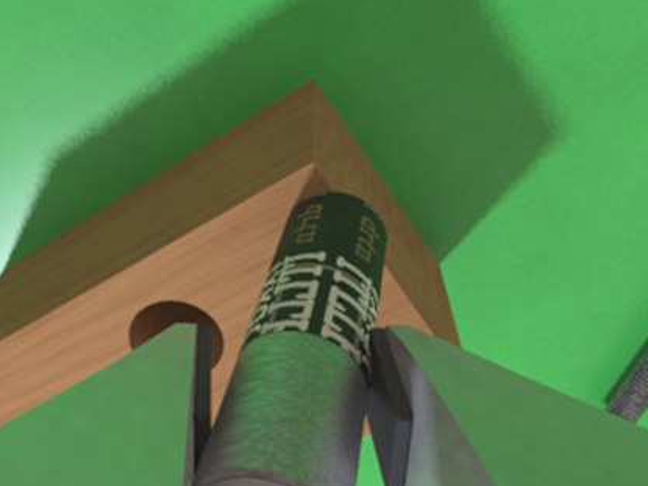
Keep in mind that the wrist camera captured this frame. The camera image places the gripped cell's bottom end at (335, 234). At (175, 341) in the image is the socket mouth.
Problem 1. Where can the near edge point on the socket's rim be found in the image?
(179, 301)

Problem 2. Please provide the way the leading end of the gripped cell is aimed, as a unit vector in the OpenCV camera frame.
[0.28, -0.44, 0.86]

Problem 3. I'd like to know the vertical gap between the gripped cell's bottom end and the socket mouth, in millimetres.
1.1 mm

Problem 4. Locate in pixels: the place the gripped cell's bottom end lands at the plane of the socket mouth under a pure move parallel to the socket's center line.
(335, 231)

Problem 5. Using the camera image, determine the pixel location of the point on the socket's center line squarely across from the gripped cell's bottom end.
(174, 345)

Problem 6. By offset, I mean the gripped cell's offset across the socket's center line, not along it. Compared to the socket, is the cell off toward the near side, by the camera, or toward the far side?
Toward the near side, 23.9 mm.

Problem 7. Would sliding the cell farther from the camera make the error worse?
No

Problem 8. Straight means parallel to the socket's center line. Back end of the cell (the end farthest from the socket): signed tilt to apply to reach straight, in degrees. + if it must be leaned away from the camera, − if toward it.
-3°

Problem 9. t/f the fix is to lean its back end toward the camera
true

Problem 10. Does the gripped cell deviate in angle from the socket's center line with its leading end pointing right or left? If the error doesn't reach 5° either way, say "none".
right

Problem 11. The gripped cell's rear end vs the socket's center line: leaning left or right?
left
